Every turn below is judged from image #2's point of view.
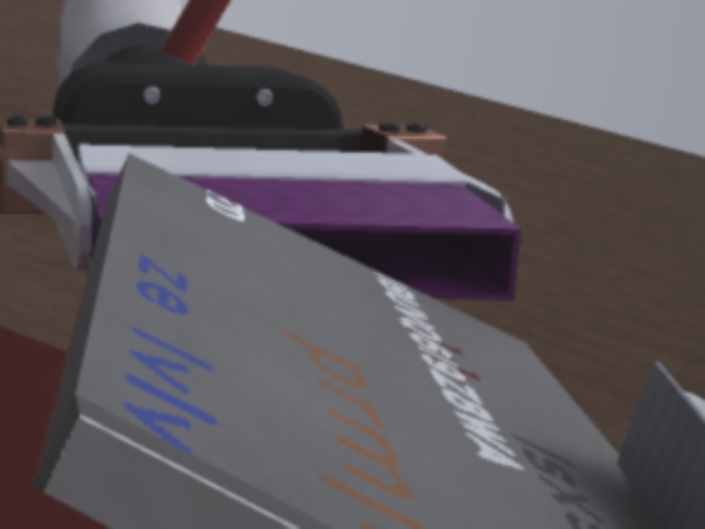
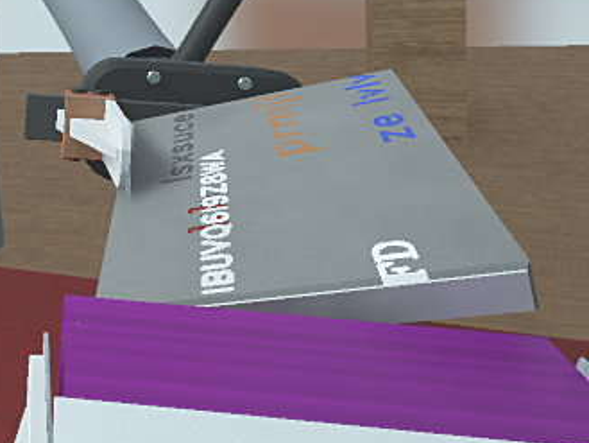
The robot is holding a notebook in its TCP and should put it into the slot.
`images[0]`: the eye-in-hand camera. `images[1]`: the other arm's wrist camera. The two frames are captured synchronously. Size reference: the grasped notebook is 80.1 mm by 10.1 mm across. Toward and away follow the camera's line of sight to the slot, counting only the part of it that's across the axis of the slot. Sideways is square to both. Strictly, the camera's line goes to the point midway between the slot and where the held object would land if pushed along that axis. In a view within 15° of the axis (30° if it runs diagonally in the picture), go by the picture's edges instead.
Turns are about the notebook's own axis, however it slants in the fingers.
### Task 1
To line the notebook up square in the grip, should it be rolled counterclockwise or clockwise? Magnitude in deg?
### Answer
clockwise, 22°
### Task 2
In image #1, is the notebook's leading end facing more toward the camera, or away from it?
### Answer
away
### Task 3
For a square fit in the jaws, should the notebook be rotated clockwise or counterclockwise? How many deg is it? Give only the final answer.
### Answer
clockwise, 22°
